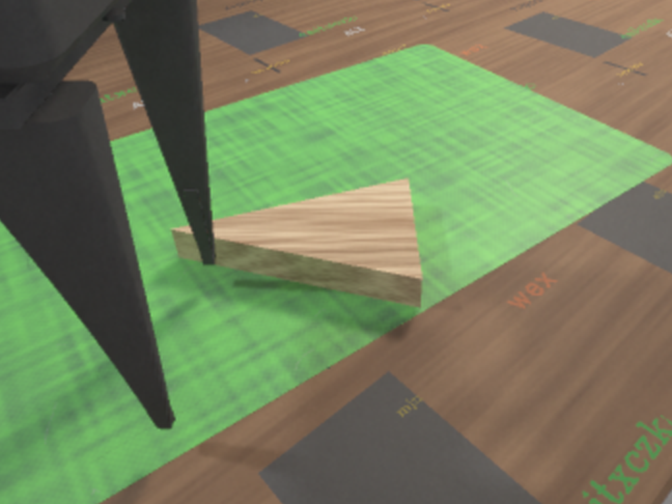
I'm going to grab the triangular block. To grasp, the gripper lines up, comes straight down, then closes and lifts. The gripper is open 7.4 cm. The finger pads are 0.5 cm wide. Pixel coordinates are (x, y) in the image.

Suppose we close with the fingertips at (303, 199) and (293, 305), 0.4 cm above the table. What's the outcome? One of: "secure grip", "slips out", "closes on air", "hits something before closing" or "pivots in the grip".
secure grip
